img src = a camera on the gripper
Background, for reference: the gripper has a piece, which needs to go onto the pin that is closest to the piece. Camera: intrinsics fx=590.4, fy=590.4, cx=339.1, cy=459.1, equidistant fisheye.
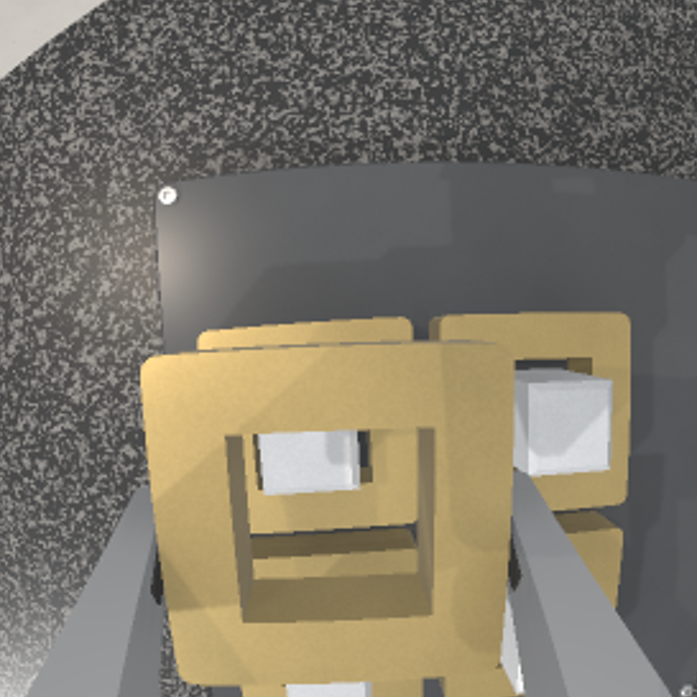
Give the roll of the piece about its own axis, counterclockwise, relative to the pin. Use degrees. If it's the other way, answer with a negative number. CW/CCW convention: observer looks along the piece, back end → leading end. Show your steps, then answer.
Across its leading end, its midline runs from (182, 503) to (482, 491)
Matched to the pin, that would run from (182, 507) to (482, 487)
So it's rolled about 2° clockwise
Answer: -2

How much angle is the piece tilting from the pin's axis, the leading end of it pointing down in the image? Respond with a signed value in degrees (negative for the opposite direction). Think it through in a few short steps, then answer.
Leading end at (332, 498)
10 mm back along its center line: (333, 514)
If it were straight, that would be at (333, 514)
The difference has a component of 0.0 px down in the image
At about 5.31 px/mm, that's 0.0 / 5.31 = 0.0 mm
Its back end leans asin(0.0 / 10) = 0° that way
Answer: 0

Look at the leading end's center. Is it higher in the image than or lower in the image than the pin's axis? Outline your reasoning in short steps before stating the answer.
Leading end at (332, 498), pin at (308, 446)
Gap along the axis ≈ 29.6 mm
Pushed straight on, it lands at (331, 463)
Its miss has a component of 17.6 px down in the image
Scale that way ≈ 4.02 px/mm
Offset = 17.6 / 4.02 = 4.4 mm
Answer: Lower
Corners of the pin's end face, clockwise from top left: (263, 407), (347, 402), (352, 483), (270, 489)
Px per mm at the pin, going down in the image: 4.0
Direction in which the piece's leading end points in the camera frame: [-0.02, -0.22, 0.98]
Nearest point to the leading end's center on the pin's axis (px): (303, 476)
